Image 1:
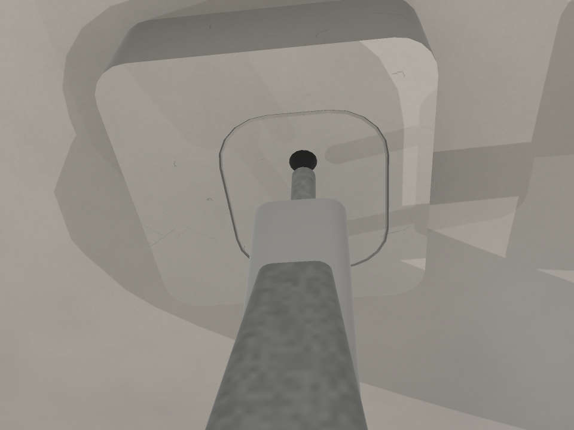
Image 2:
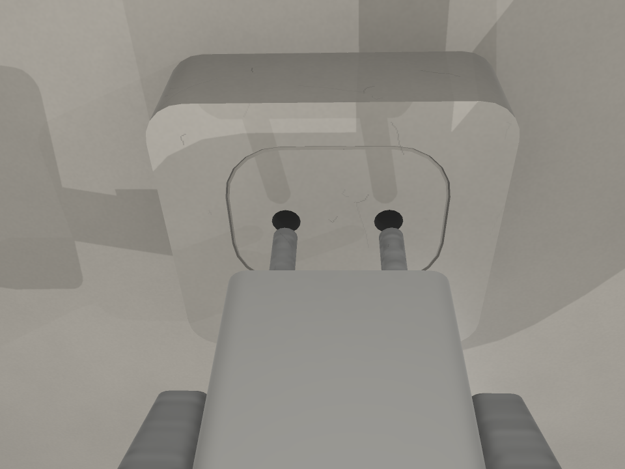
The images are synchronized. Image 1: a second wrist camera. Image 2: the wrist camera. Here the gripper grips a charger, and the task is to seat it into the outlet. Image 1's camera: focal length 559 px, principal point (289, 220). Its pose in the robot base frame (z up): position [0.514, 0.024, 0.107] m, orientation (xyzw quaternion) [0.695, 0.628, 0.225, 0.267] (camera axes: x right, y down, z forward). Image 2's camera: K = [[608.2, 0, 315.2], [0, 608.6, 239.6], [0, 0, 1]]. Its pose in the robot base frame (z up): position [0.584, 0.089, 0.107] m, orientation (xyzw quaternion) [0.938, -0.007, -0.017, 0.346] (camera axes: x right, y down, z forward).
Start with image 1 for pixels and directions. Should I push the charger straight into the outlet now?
Yes. It's lined up and straight, so guide it straight in.

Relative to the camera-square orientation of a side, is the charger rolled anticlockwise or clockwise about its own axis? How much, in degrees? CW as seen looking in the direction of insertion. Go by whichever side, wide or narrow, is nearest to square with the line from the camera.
5 degrees anticlockwise
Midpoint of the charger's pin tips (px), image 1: (308, 214)
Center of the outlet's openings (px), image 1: (307, 200)
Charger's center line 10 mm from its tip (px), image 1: (308, 249)
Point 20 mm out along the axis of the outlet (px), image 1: (307, 272)
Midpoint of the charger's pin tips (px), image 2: (338, 235)
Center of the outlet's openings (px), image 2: (337, 221)
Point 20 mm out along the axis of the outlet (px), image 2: (337, 299)
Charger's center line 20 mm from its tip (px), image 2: (338, 318)
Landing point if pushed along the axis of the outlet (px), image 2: (338, 221)
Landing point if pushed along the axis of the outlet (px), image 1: (308, 200)
